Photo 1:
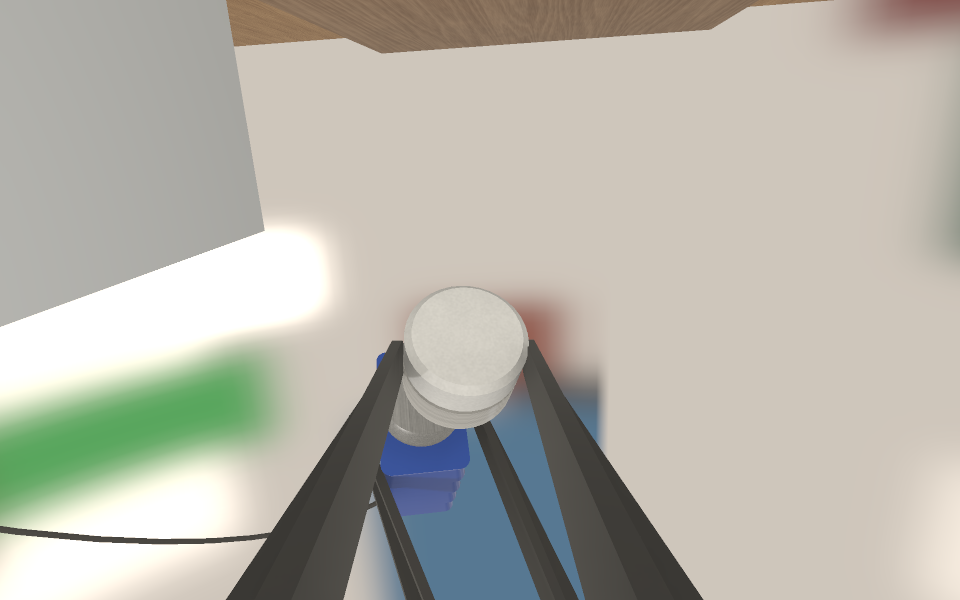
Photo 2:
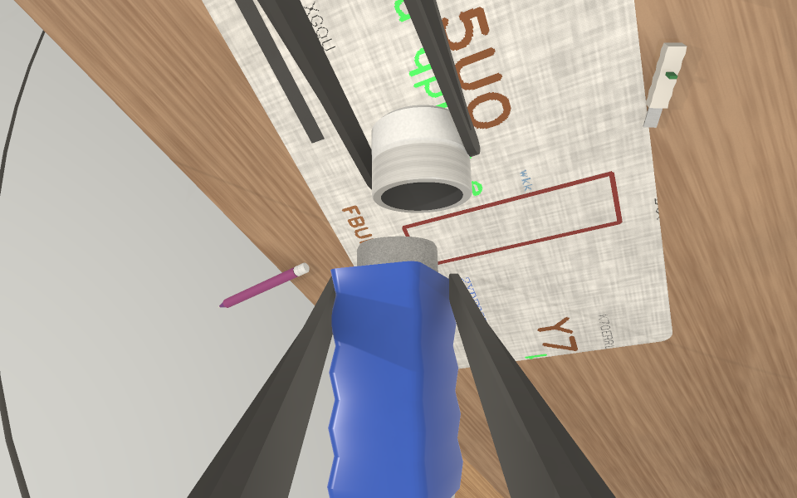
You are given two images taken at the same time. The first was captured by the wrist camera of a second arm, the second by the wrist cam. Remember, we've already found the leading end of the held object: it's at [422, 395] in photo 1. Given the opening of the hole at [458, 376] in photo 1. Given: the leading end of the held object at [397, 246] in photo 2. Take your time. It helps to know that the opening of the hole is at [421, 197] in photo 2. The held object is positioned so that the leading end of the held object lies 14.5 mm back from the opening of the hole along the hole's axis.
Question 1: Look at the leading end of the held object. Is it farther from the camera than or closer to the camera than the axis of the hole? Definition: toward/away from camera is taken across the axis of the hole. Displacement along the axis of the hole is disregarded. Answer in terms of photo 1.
closer
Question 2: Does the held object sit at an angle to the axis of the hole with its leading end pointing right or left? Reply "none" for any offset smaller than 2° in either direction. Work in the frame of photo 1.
none
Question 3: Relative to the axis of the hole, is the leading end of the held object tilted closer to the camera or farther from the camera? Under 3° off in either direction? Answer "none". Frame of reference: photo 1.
none
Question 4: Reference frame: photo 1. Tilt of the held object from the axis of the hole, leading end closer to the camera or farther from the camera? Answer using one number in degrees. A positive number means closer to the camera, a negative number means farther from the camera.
0
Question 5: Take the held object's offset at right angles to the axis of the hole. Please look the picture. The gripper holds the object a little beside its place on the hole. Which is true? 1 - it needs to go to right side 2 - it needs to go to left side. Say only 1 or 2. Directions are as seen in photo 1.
1
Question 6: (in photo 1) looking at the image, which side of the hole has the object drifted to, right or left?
left
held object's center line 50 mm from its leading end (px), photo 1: [416, 448]
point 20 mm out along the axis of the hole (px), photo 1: [451, 403]
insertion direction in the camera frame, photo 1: [0.14, -0.55, -0.83]
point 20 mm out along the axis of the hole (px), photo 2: [423, 259]
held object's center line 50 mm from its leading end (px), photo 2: [400, 413]
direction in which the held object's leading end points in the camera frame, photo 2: [-0.02, -0.97, 0.24]
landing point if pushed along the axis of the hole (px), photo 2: [396, 202]
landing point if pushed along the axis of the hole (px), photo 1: [425, 374]
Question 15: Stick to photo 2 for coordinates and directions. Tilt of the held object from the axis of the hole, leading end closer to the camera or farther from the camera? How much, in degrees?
0°
